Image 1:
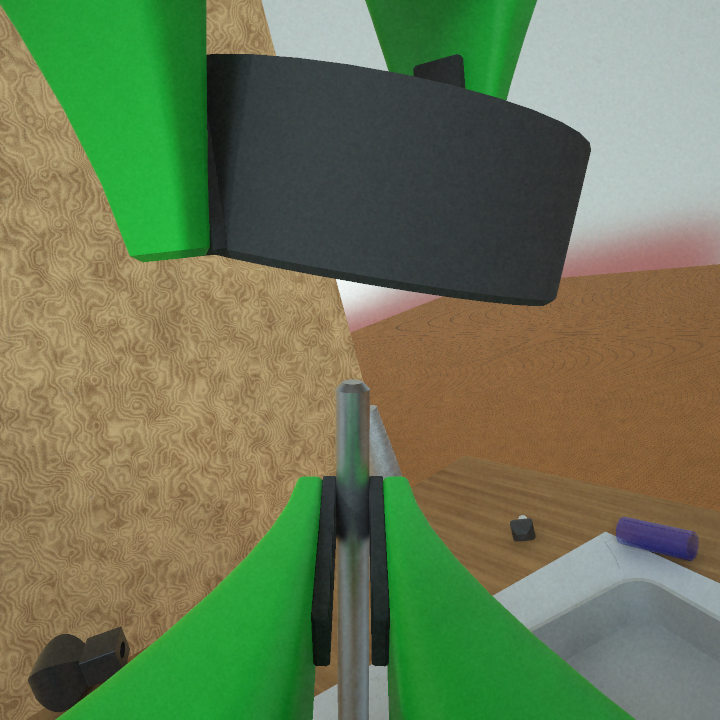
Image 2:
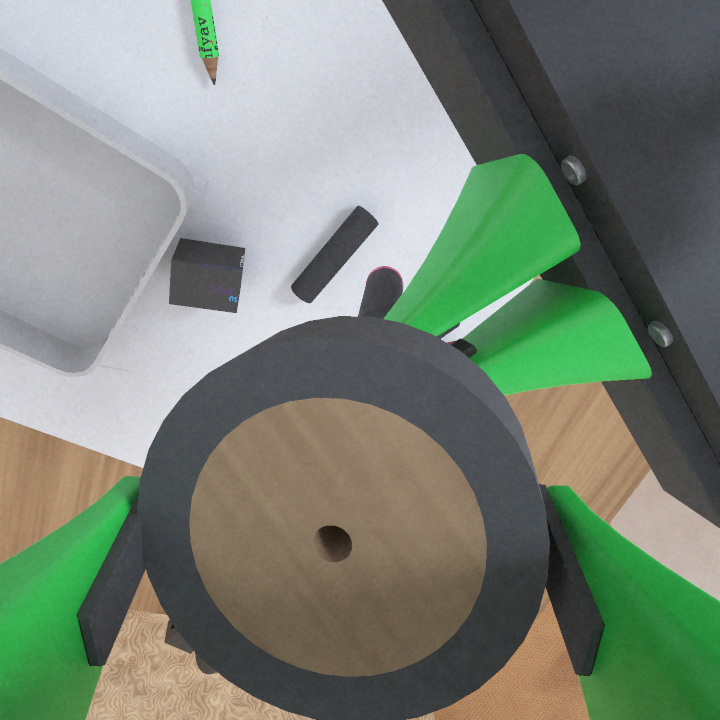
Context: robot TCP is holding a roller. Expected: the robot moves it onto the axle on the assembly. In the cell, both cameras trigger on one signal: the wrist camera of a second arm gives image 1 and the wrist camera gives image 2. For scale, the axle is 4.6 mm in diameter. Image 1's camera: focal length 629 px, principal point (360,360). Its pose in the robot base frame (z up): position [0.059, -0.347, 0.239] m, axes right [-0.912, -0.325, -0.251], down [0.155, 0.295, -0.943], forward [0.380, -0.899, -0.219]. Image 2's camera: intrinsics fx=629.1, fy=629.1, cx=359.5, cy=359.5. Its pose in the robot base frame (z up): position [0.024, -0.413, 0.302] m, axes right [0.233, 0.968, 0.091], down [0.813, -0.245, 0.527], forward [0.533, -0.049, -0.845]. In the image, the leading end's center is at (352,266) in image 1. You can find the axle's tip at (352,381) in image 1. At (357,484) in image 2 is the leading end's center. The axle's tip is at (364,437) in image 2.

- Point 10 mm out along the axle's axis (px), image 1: (352,307)
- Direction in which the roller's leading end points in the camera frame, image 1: [-0.17, 0.97, 0.20]
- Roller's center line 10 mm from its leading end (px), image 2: (344,514)
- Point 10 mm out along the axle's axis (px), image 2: (360,466)
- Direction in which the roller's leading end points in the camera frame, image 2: [0.16, -0.21, 0.96]
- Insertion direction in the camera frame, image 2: [0.07, -0.35, 0.93]
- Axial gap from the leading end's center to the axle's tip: 15 mm
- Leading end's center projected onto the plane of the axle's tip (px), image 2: (363,437)
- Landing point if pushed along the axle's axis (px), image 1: (352,381)
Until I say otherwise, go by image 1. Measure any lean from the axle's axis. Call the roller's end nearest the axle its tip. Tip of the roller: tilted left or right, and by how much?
Left by 10°
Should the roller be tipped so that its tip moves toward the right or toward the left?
Its tip should move toward the right.
